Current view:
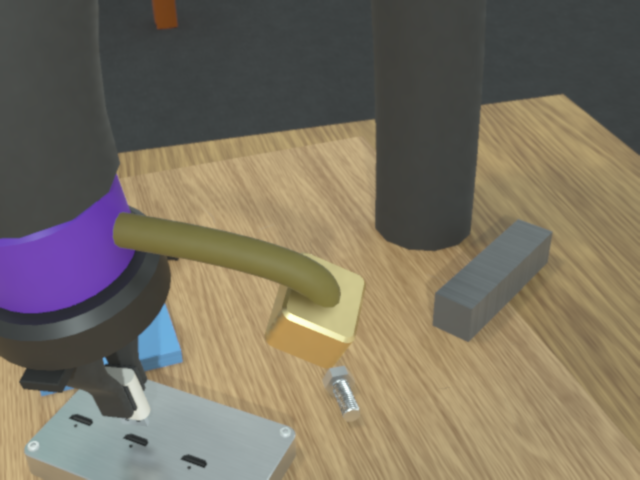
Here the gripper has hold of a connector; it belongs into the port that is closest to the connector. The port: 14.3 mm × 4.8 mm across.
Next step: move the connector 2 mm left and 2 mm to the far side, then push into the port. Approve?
No. That move goes the wrong way. Tilt the connector's back end 9° right and 8° to the far side, pivoting on its tip. Twist it 13° clockwise, as seen from its back end. Move the connector 2 mm left and 2 mm to the near side. Then push it straight in.
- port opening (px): [136, 439]
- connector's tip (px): [136, 421]
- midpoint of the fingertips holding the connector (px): [125, 398]
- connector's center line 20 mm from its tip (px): [125, 398]
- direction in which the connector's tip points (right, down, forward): [0.12, 0.72, 0.69]
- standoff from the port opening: 10 mm
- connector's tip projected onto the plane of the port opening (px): [139, 435]
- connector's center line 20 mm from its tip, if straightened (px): [131, 393]
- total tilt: 11°
